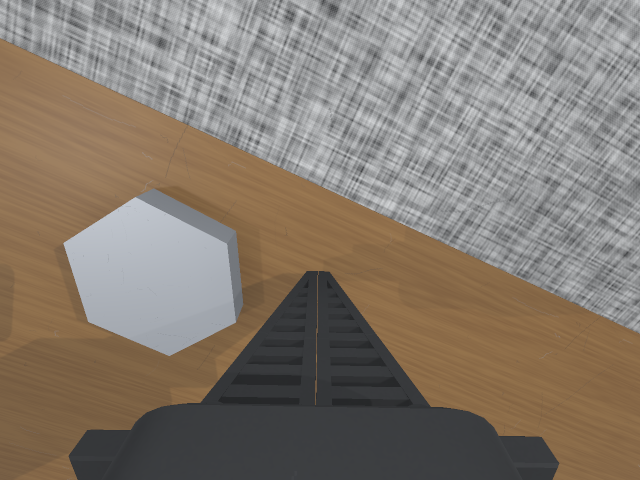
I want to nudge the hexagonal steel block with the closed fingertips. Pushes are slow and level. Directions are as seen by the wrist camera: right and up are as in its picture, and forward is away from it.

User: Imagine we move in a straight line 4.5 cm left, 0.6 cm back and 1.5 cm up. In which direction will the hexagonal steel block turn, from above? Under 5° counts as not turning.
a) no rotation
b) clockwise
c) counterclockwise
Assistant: c
